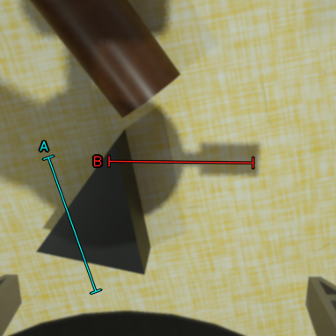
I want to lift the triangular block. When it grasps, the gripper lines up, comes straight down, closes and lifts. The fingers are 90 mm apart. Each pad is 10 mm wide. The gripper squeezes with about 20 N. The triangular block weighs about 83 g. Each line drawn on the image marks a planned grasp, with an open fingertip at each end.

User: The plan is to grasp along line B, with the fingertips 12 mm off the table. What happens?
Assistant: A finger hits the triangular block on the way in.
